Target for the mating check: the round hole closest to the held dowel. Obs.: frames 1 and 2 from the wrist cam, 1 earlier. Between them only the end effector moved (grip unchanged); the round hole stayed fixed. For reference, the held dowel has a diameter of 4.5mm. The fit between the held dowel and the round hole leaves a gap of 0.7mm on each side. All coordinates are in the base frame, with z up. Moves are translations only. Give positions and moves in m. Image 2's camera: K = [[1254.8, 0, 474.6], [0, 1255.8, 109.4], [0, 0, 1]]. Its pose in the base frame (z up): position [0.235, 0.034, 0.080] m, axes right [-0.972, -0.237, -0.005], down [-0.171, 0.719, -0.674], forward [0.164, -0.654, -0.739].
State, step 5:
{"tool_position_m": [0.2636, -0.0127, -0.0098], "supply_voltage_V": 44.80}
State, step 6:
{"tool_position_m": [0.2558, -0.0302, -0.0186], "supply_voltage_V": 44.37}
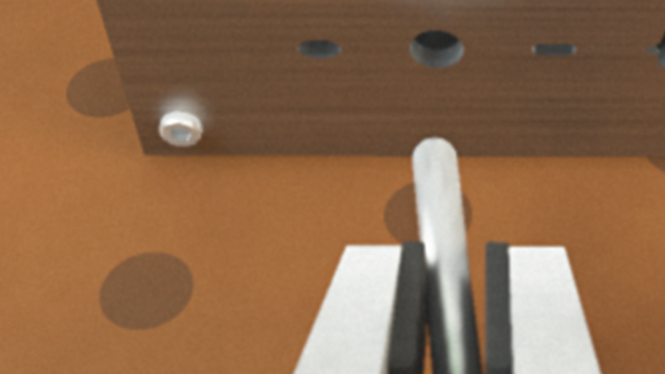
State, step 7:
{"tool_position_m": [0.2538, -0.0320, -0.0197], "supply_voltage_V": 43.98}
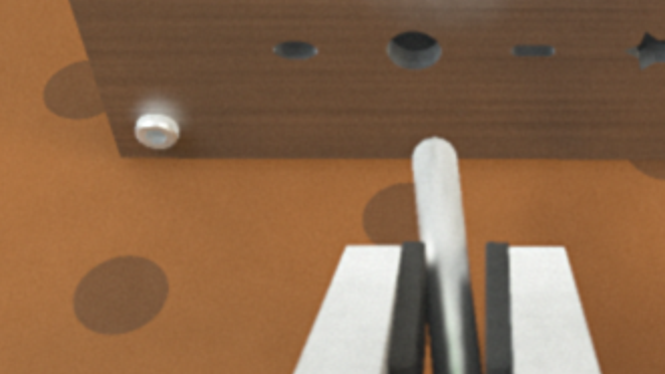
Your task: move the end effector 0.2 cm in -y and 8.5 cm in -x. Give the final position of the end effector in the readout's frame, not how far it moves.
[0.1688, -0.0340, -0.0197]

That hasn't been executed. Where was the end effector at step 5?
[0.2636, -0.0127, -0.0098]

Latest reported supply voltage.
43.98 V
